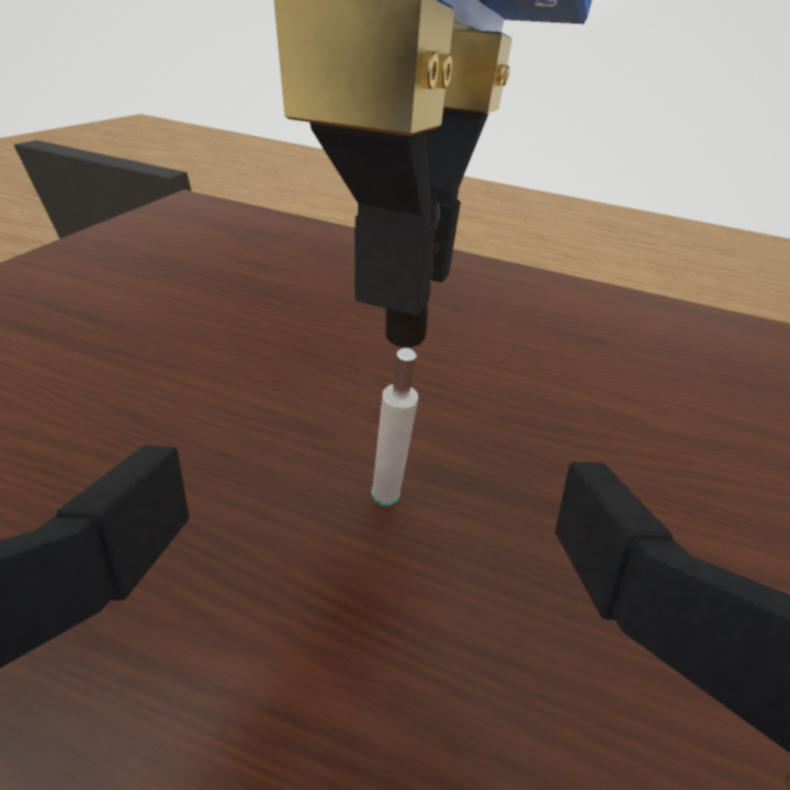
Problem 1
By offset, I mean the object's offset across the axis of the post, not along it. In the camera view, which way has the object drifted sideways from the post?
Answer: To the left

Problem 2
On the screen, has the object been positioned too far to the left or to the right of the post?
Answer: It has been positioned too far to the left.

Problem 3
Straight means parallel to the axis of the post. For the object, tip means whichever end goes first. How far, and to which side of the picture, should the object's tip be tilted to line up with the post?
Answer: 3° to the left

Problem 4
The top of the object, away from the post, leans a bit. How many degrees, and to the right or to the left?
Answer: 3° to the left

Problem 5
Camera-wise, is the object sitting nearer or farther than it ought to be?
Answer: nearer

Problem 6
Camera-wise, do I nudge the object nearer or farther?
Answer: farther

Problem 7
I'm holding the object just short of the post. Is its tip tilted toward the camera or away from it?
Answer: Away from the camera.

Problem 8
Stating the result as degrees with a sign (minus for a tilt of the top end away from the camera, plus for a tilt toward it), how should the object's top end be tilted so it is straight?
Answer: -8°
